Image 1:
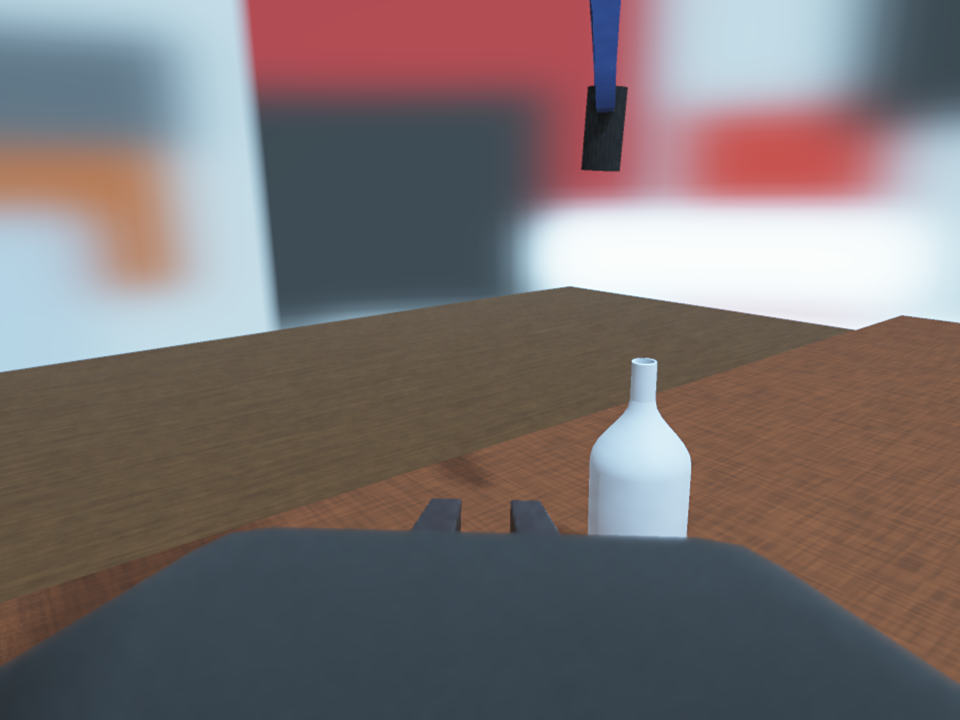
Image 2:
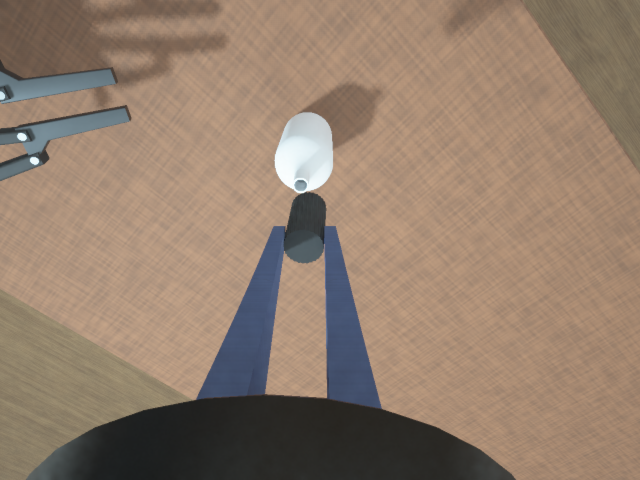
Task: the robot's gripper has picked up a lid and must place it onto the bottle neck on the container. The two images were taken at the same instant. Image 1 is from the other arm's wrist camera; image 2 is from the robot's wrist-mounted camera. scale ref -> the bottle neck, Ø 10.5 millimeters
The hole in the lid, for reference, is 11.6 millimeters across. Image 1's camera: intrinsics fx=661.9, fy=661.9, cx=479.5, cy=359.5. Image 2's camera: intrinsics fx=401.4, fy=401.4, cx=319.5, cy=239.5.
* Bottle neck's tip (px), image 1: (644, 361)
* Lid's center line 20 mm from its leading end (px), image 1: (604, 119)
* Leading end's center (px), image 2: (308, 207)
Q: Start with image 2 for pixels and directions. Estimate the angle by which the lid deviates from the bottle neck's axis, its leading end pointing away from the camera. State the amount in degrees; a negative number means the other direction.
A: -3.7
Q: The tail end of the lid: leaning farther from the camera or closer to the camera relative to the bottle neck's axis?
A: Farther
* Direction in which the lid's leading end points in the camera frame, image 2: [0.04, -0.54, 0.84]
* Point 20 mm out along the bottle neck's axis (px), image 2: (298, 197)
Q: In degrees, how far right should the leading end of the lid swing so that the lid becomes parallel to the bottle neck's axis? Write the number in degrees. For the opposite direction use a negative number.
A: -1.3
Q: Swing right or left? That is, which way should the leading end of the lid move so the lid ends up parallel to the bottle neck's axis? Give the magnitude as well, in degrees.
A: Left, 1.3 degrees
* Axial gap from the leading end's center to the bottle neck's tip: 78.7 mm
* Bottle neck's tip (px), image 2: (300, 185)
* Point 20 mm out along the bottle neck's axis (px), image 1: (646, 315)
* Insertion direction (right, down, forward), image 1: [0.02, 0.97, 0.26]
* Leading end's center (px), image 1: (600, 170)
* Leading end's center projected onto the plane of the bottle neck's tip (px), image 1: (595, 355)
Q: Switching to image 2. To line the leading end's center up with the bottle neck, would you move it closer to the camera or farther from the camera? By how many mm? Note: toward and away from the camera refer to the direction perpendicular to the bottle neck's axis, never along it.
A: Farther, 21.5 mm
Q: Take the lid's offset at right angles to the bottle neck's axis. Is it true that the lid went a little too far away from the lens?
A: No
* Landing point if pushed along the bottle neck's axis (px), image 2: (313, 154)
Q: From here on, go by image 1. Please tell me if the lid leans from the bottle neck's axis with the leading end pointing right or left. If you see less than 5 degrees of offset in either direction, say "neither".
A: neither
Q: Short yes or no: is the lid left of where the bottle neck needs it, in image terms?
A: Yes
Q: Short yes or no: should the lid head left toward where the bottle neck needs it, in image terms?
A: No
